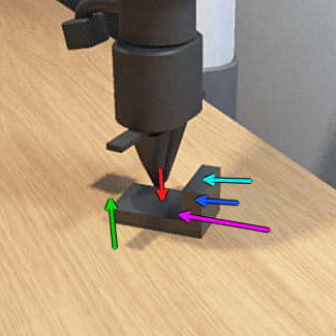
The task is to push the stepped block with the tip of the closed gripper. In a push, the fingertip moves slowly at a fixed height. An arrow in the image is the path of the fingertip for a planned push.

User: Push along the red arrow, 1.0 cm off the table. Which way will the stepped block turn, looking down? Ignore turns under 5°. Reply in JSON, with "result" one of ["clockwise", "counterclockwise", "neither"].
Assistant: {"result": "counterclockwise"}
